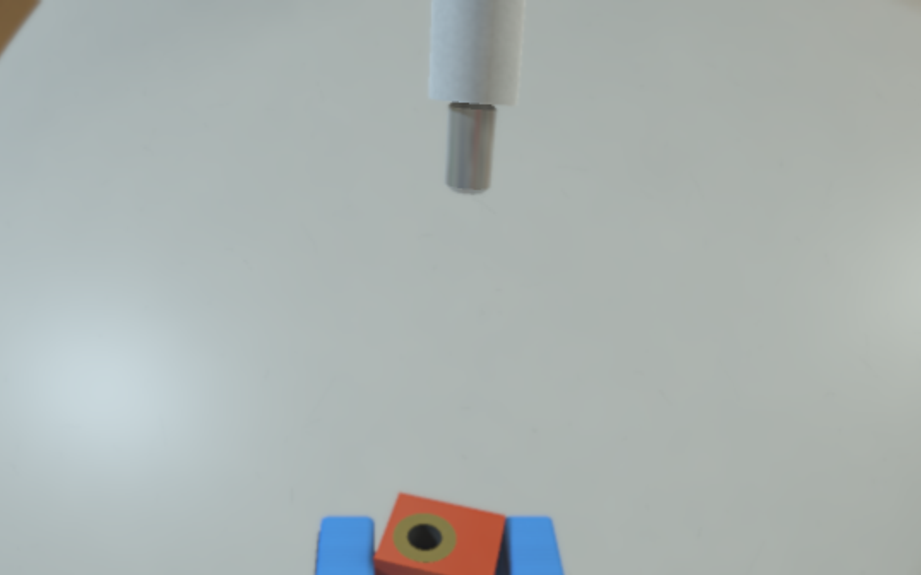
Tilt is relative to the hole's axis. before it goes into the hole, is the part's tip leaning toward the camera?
yes
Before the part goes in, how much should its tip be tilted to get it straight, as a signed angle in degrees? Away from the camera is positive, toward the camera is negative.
+2.9°
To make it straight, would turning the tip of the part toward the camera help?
No
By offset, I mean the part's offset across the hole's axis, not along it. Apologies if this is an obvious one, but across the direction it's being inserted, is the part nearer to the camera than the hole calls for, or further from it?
further
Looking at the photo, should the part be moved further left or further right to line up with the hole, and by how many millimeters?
Further left, 2 mm
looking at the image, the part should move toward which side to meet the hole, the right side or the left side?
the left side
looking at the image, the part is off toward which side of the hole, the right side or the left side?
the right side
